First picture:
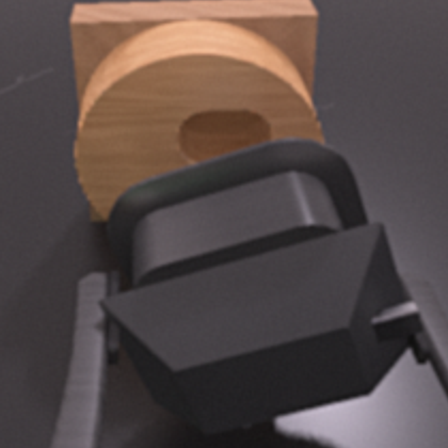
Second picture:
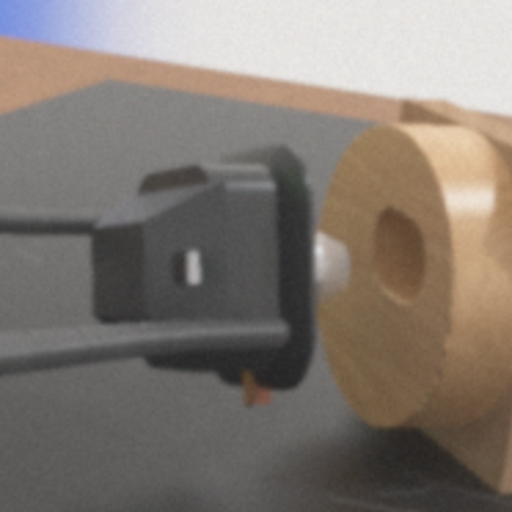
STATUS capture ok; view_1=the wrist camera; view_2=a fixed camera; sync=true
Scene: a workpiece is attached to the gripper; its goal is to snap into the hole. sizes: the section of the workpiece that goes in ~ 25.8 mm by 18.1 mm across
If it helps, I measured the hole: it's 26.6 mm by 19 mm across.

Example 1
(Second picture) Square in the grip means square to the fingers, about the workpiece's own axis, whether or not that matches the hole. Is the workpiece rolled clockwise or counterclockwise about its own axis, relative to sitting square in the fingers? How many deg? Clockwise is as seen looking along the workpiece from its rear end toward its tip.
counterclockwise, 21°

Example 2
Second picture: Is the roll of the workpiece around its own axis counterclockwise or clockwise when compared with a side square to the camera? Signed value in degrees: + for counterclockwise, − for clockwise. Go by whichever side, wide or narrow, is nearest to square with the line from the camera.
+1

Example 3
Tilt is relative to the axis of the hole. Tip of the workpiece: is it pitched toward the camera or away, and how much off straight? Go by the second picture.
Away, 2°

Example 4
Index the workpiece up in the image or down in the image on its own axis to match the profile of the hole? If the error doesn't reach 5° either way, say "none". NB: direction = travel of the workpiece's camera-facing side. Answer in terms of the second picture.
down

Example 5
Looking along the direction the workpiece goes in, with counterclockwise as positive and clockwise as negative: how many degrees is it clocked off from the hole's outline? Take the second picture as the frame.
18°

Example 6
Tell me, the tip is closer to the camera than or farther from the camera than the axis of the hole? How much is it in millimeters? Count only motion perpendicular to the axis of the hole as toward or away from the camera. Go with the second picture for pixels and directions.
farther, 0.8 mm
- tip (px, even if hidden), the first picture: [231, 187]
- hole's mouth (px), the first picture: [224, 139]
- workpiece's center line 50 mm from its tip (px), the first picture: [271, 373]
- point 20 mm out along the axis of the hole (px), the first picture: [232, 189]
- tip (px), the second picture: [333, 268]
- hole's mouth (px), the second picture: [396, 255]
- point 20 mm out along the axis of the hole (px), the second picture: [318, 255]
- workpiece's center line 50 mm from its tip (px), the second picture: [125, 270]
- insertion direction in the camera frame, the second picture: [0.91, -0.02, 0.41]
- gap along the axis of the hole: 15.9 mm
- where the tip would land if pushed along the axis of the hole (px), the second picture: [395, 267]
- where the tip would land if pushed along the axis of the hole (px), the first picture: [224, 148]
